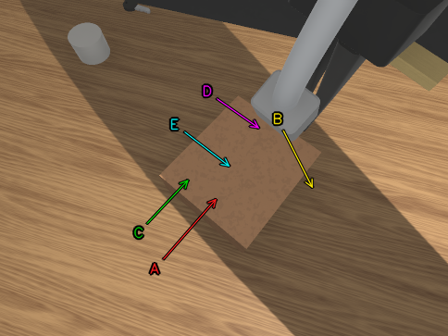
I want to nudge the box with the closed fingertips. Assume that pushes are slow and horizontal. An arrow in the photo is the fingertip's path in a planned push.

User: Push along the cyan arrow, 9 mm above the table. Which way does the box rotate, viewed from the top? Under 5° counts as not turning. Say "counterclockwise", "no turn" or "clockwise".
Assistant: no turn
